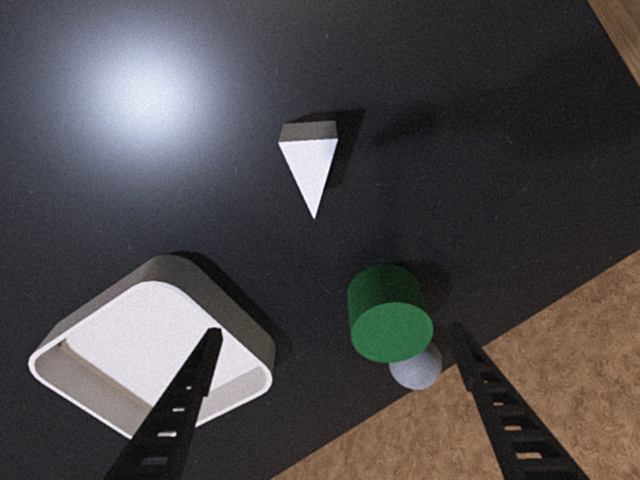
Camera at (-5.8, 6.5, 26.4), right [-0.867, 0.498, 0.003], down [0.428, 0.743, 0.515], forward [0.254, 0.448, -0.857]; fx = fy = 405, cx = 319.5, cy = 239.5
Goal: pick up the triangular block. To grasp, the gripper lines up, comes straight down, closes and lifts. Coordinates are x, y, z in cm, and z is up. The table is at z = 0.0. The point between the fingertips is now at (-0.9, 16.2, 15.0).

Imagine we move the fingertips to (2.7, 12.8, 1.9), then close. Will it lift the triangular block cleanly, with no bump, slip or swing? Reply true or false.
false
